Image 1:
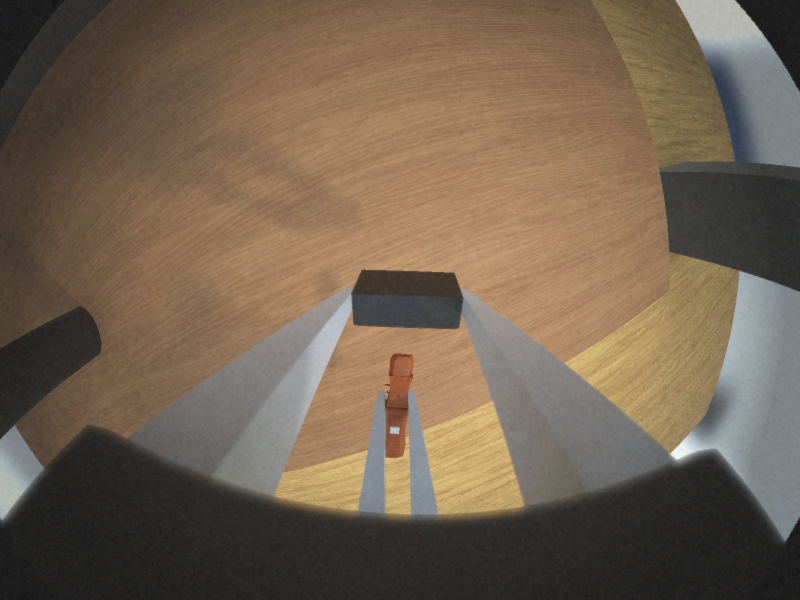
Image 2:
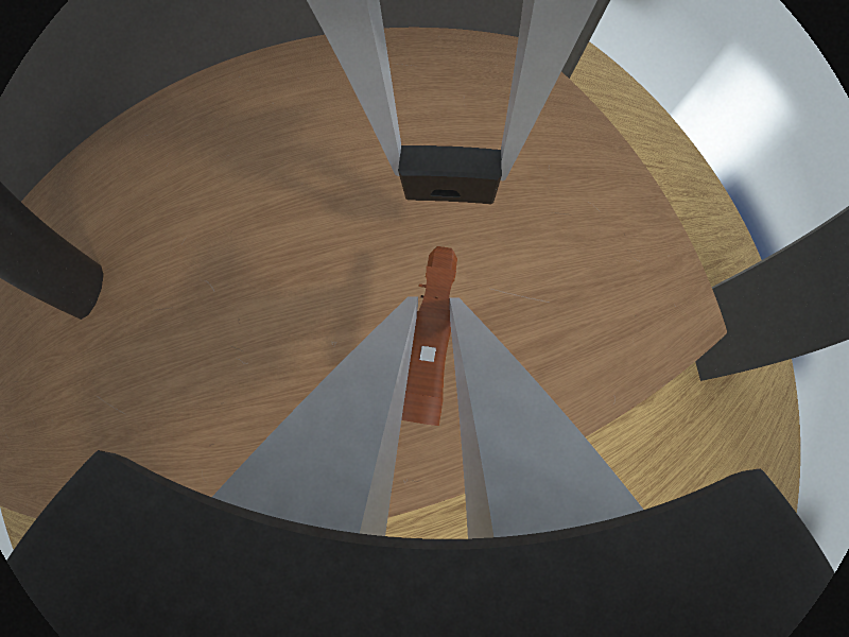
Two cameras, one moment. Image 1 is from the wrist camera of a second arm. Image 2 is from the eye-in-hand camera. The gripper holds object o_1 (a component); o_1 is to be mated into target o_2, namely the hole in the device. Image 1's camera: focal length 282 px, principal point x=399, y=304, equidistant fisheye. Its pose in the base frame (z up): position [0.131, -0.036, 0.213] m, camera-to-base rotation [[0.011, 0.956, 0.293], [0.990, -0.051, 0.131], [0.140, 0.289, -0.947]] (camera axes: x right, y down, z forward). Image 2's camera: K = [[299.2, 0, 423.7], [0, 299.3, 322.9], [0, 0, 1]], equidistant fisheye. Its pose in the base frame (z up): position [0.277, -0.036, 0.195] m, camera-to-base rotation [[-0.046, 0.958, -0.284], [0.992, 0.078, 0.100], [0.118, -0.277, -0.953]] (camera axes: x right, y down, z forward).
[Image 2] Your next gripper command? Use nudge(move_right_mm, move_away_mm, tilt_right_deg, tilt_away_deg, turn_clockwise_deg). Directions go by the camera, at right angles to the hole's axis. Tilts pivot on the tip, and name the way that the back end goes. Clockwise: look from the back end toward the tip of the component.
nudge(-0.9, -1.4, 5, 12, -3)
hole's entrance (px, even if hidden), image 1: x=402, y=310
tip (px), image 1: x=403, y=355
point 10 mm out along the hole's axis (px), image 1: x=402, y=327
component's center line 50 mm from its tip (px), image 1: x=394, y=423
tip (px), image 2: x=444, y=249
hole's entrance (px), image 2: x=445, y=193
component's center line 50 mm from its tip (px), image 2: x=428, y=352
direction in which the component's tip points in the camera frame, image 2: [0.16, -0.94, 0.29]
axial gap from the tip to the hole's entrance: 30 mm
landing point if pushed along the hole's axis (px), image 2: x=447, y=194
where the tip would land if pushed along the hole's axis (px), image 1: x=404, y=308
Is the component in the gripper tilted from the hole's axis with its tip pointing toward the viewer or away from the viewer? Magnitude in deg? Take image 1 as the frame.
away, 12°
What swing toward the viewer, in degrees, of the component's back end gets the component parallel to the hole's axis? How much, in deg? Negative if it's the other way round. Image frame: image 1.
-12
